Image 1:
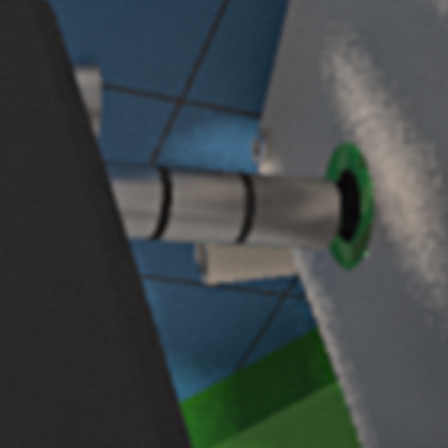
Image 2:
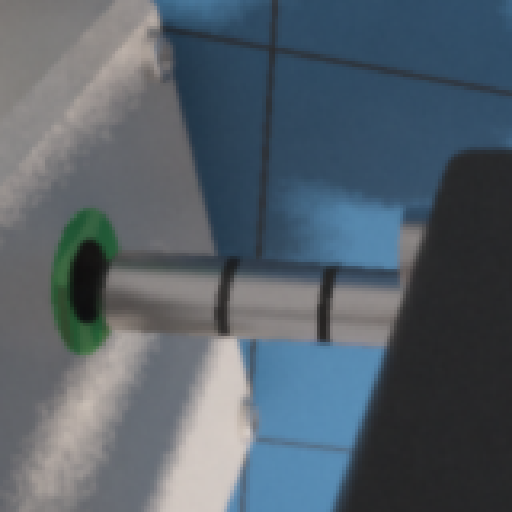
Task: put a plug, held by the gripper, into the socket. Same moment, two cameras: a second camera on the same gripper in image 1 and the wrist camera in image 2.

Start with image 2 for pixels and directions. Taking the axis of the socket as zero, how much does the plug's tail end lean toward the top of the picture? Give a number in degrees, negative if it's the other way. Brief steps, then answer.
Tip at x=107, y=288
20 mm back along its center line: x=369, y=306
If it were straight, that would be at x=367, y=283
The difference has a component of 23.2 px toward the bottom of the picture
At about 12.6 px/mm, that's 23.2 / 12.6 = 1.8 mm
Its tail end leans asin(1.8 / 20) = 5° that way, so its tip points toward the top of the picture
=> -5
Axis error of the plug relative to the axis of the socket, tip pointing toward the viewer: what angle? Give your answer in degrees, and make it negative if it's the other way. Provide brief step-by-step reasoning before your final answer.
Tip at x=107, y=288
20 mm back along its center line: x=369, y=306
If it were straight, that would be at x=367, y=283
The difference has a component of 4.0 px away from the viewer
At about 2.69 px/mm, that's 4.0 / 2.69 = 1.5 mm
Its tail end leans asin(1.5 / 20) = 4° that way, so its tip points toward the viewer
=> +4
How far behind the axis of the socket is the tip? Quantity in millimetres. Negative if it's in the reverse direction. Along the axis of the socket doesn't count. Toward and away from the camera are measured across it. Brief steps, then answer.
Image 2: tip at x=107, y=288, socket at x=88, y=281
Image 1: tip at x=332, y=214, socket at x=347, y=205
Let g be the gap along the axis, d the offset away from image 2's camera, and s the offset downward in image 2
s ≈ 0.6 mm
In image 2 it looks 1.3 mm out along the axis: 0.91 g + 0.42 d = 1.3
In image 1 it looks 0.7 mm across the axis (down is positive): -0.99 d - 0.17 s = 0.7
Solving: g = 1.8 mm, d = -0.8 mm
=> -0.8
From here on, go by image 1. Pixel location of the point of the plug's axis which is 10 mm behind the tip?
x=230, y=207
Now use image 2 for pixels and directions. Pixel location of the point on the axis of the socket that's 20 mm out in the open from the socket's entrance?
x=347, y=276
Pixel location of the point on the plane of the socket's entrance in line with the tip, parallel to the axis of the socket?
x=83, y=288
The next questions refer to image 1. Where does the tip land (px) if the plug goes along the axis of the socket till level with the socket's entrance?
x=350, y=213
